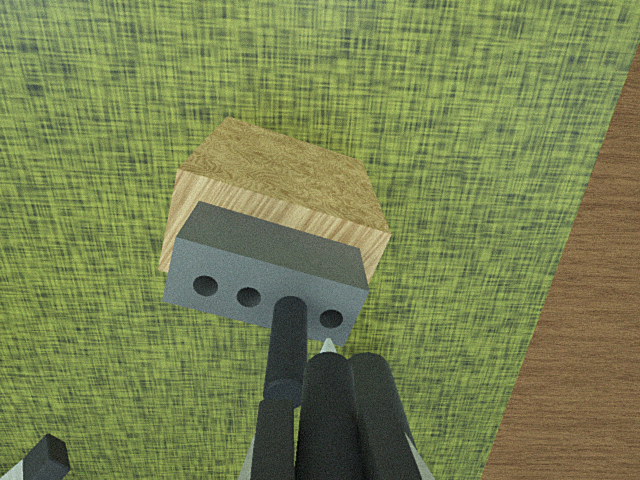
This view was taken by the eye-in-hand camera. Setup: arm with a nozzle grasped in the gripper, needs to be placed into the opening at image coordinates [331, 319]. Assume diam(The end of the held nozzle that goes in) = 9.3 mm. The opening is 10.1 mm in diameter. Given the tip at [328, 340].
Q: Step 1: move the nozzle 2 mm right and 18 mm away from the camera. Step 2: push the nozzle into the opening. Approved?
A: No. Swing the nozzle's back end 12° away from the camera, pivoting on its tip. Then make that move, and slide it straight in.

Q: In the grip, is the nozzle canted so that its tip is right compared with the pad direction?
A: Yes
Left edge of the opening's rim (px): [319, 319]
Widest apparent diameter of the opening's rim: 24 px
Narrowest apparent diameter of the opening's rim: 19 px
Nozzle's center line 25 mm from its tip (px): [328, 385]
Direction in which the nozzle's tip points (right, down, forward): [0.02, -0.26, 0.97]
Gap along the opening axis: 34 mm
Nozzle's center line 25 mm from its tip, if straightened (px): [332, 400]
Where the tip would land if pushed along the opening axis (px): [324, 283]
